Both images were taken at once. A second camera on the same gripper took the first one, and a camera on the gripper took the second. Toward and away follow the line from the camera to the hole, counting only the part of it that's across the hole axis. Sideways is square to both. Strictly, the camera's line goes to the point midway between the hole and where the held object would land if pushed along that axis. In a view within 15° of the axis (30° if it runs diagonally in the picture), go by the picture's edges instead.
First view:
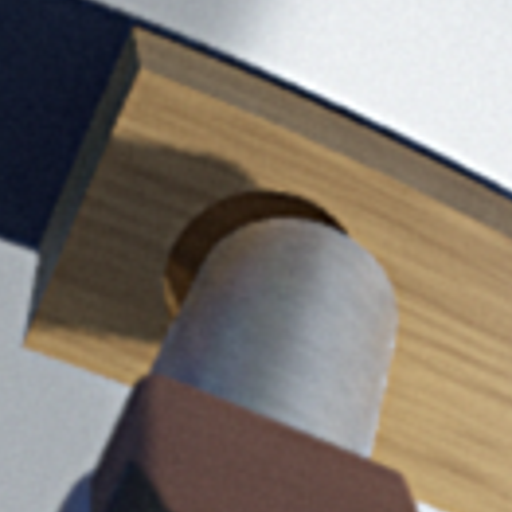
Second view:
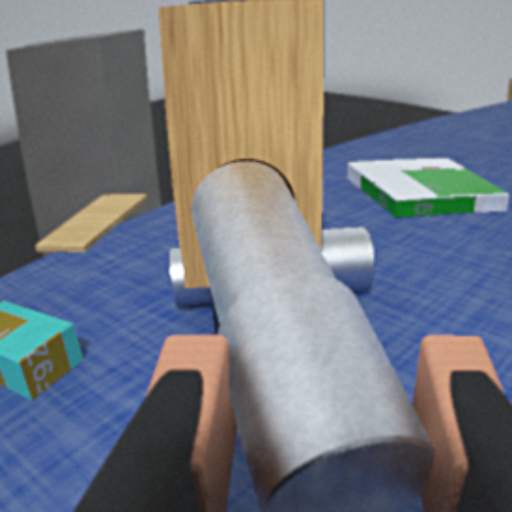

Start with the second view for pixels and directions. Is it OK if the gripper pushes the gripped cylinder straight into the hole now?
No. Tilt the gripped cylinder's back end 19° left and 6° toward the camera, pivoting on its tip. Move the gripped cylinder 1.4 mm right and 2.0 mm away from the camera. Then guide it straight in.
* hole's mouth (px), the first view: (263, 285)
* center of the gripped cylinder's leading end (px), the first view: (295, 311)
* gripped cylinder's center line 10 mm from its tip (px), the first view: (277, 361)
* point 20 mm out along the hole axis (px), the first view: (288, 354)
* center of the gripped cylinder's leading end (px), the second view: (240, 205)
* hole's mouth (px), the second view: (247, 204)
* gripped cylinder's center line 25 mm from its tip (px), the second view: (267, 273)
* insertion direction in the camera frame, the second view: [0.00, -0.63, 0.78]
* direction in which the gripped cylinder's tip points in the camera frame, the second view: [-0.28, -0.74, 0.61]
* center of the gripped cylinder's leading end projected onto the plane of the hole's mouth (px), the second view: (243, 194)
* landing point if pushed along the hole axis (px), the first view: (286, 288)

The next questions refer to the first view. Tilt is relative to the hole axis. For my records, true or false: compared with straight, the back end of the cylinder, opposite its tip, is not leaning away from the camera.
False

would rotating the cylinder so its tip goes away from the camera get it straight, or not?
yes
